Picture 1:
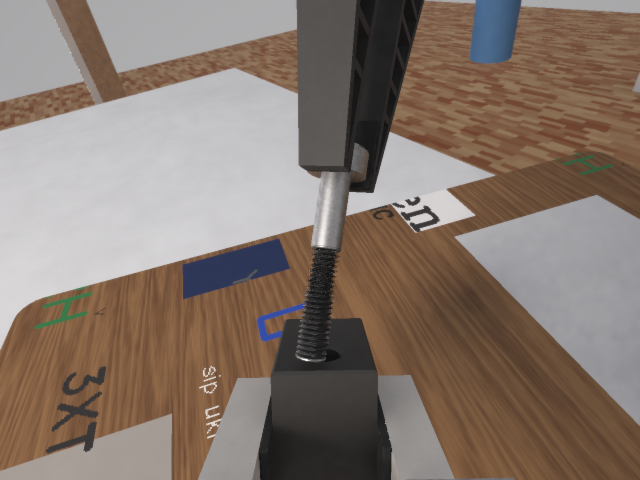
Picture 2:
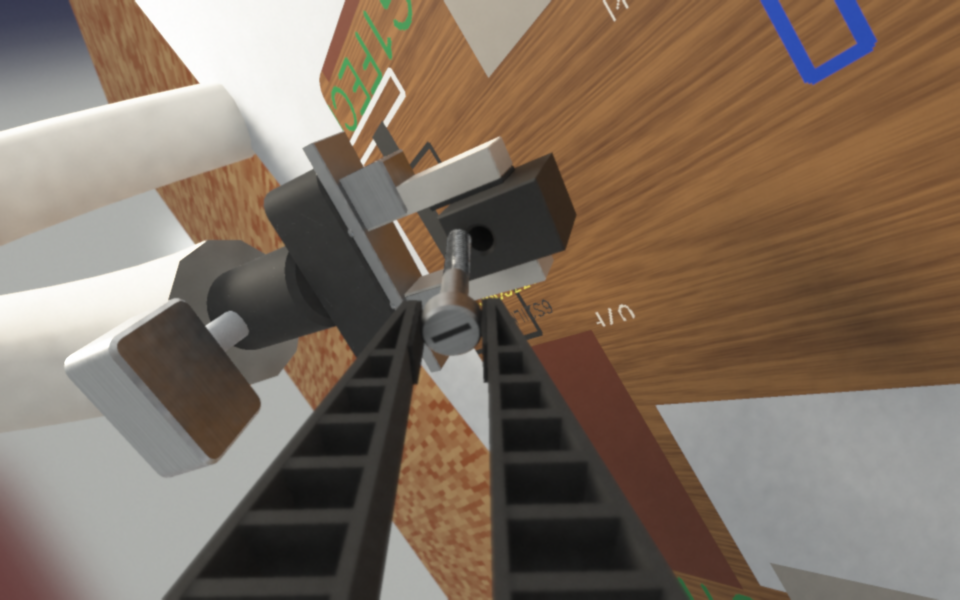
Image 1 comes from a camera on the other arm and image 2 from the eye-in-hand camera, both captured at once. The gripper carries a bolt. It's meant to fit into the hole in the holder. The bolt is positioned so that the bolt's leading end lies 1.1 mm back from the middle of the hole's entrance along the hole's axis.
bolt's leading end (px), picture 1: (310, 358)
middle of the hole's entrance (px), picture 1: (322, 351)
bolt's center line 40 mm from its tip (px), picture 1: (332, 200)
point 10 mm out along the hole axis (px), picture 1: (322, 315)
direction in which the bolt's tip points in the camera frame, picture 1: [-0.14, 0.99, -0.07]
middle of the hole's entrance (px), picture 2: (479, 240)
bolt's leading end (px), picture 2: (459, 239)
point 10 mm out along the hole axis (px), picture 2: (471, 252)
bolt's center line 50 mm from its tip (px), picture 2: (451, 324)
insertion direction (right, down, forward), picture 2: [0.27, -0.48, 0.84]
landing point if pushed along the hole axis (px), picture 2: (460, 238)
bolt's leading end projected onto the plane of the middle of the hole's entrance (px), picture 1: (310, 362)
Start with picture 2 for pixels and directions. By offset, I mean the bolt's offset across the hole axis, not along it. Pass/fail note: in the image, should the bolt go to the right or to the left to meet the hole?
To the right
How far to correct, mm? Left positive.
-6.8 mm
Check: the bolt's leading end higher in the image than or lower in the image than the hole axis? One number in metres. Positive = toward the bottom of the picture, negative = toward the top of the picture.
0.0000
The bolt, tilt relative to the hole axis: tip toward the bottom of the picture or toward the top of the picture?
up
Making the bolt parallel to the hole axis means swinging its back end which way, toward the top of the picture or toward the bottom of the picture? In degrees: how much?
up, 2 deg
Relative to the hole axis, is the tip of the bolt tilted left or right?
left
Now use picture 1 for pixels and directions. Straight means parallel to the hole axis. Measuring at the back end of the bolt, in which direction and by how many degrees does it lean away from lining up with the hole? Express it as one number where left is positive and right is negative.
-9°
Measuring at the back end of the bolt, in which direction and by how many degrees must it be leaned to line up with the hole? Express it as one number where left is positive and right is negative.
+9°
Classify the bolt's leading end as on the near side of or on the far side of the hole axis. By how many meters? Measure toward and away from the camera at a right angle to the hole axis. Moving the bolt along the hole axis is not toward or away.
near side, 0.0060 m
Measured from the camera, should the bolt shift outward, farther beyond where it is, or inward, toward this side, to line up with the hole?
Outward
